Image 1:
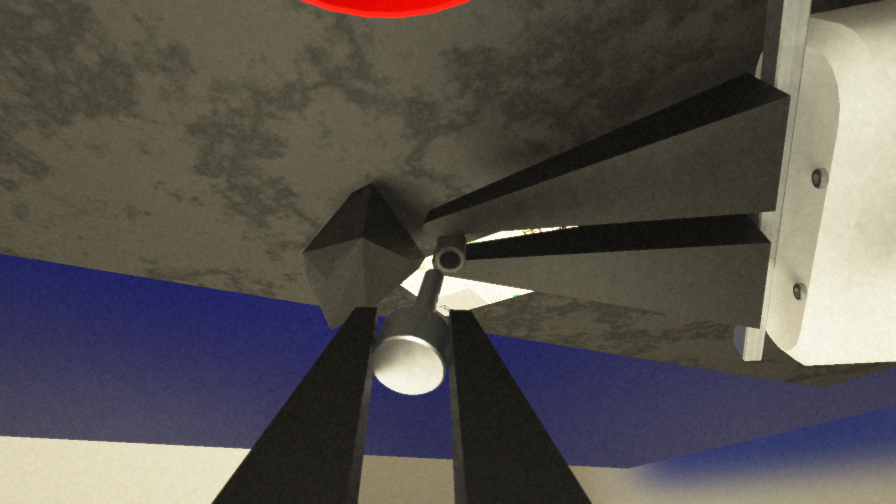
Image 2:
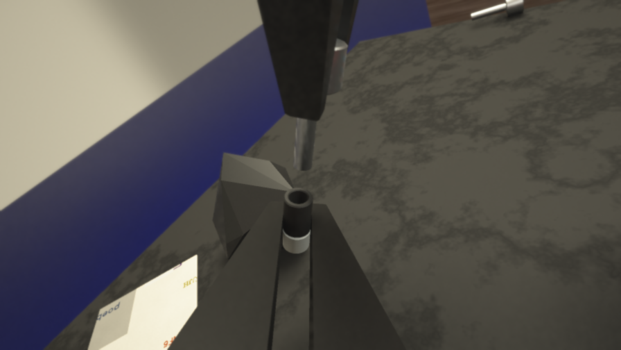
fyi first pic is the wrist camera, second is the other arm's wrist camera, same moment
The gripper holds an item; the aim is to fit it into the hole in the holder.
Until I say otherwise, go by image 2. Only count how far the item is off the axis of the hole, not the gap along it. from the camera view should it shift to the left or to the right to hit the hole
to the left

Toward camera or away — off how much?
4 mm away from the camera.

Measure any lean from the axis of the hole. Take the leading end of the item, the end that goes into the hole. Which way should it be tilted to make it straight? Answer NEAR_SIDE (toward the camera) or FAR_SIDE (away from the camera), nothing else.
FAR_SIDE
